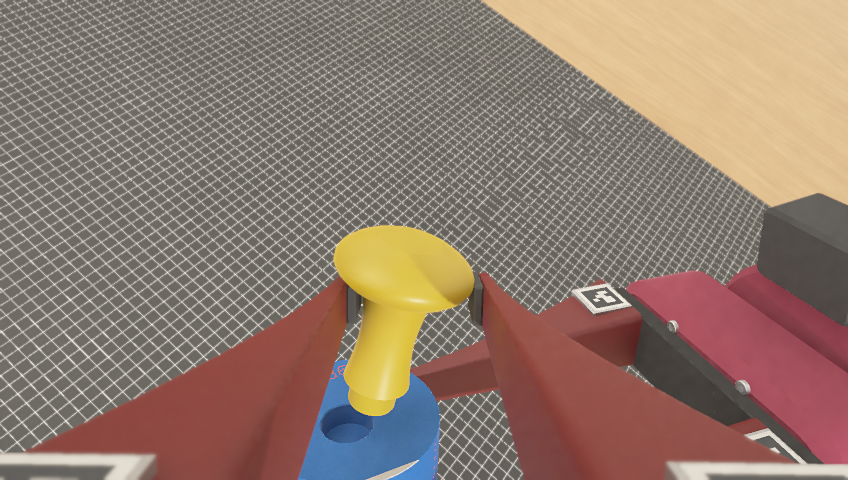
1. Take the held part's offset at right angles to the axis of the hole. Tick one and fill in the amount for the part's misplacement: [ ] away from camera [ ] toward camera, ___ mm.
Toward camera, 2.0 mm
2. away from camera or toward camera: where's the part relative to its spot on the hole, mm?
toward camera, 2.0 mm
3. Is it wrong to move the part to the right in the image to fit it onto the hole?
Yes
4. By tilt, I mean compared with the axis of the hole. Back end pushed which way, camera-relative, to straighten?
Toward the camera.
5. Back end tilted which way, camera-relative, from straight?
Away from the camera.
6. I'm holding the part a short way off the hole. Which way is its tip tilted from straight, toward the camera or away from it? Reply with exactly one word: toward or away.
toward
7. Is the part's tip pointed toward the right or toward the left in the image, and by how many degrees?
Toward the left, 13°
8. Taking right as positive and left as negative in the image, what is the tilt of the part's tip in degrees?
-13°
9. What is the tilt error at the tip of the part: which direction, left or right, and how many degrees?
Left, 13°
